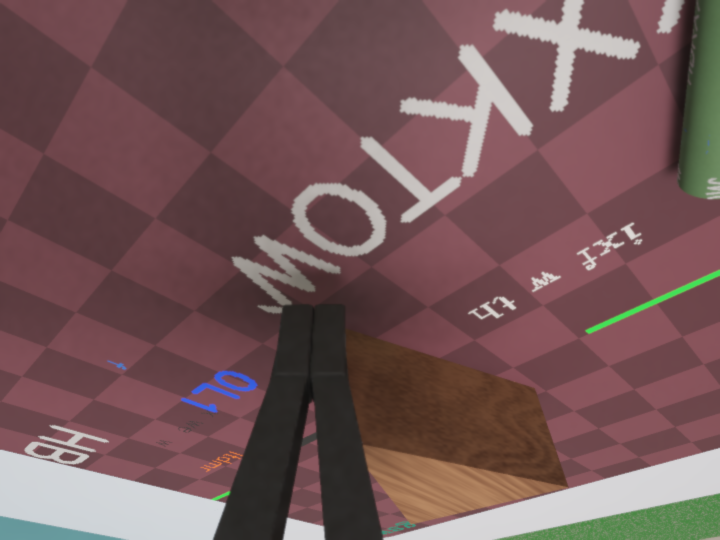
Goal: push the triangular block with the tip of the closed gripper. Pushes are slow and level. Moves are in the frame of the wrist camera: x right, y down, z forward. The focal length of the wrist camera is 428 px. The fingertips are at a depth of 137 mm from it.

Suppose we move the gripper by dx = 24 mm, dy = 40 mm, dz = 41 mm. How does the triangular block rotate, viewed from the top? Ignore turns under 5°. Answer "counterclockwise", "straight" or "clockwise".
counterclockwise
